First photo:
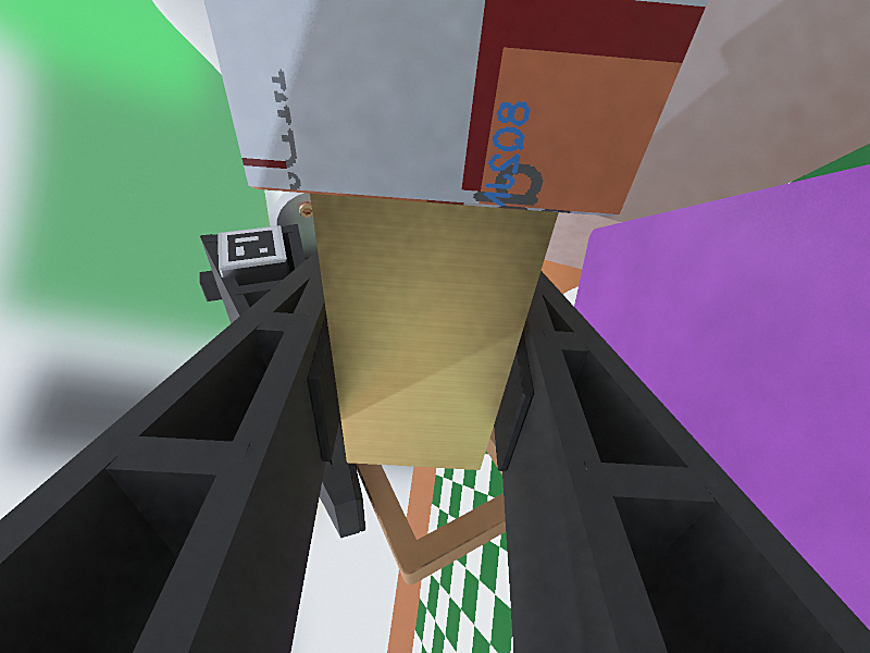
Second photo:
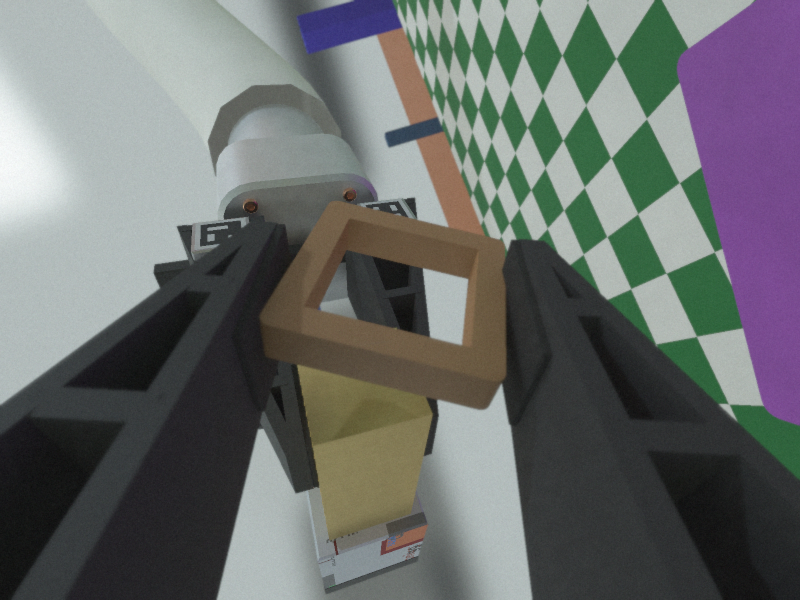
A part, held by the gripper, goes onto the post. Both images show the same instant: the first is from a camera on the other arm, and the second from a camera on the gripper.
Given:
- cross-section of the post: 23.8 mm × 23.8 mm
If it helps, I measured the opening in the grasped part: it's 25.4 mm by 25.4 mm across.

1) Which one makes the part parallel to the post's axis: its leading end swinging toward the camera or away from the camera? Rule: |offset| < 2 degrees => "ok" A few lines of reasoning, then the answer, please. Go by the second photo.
Leading end at (395, 306)
10 mm back along its center line: (404, 263)
If it were straight, that would be at (398, 263)
The difference has a component of 0.8 px away from the camera
At about 3.88 px/mm, that's 0.8 / 3.88 = 0.2 mm
Its back end leans asin(0.2 / 10) = 1° that way, so its leading end points toward the camera
=> ok
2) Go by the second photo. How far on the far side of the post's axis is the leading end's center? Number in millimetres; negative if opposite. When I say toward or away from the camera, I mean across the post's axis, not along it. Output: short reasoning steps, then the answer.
Leading end at (395, 306), post at (359, 379)
Gap along the axis ≈ 20.4 mm
Pushed straight on, it lands at (390, 372)
Its miss has a component of 7.8 px away from the camera
Scale that way ≈ 3.9 px/mm
Offset = 7.8 / 3.9 = 2.0 mm
=> +2.0
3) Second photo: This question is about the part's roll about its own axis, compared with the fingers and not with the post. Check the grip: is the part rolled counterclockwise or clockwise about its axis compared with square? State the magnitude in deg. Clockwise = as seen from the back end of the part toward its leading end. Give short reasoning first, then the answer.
Across its leading end, its midline runs from (300, 282) to (491, 329)
Square in the fingers, that would run from (296, 292) to (490, 318)
So it's rolled about 9° clockwise
=> Clockwise, 9 degrees
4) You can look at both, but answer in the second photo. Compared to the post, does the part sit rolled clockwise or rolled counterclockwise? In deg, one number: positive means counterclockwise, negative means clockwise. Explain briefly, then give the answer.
Across its leading end, its midline runs from (300, 282) to (491, 329)
Matched to the post, that would run from (295, 317) to (481, 295)
So it's rolled about 29° clockwise
=> -29
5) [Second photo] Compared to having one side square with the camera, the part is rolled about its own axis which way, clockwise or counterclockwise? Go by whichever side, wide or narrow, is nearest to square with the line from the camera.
Clockwise
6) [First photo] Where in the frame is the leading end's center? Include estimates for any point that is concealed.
(442, 461)
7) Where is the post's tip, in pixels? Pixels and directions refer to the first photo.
(417, 410)
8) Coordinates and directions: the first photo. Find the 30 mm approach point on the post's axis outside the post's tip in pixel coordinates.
(411, 479)
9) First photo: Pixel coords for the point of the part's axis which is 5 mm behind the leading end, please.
(442, 471)
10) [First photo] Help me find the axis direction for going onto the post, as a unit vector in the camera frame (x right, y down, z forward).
[0.07, -0.69, -0.72]
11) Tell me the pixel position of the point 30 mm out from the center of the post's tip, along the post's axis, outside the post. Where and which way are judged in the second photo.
(358, 271)
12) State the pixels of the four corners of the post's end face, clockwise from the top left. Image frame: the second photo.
(294, 348), (396, 327), (432, 414), (313, 446)
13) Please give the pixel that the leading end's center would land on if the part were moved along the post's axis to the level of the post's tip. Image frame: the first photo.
(451, 411)
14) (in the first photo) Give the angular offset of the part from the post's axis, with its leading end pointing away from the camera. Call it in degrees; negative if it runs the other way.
-1
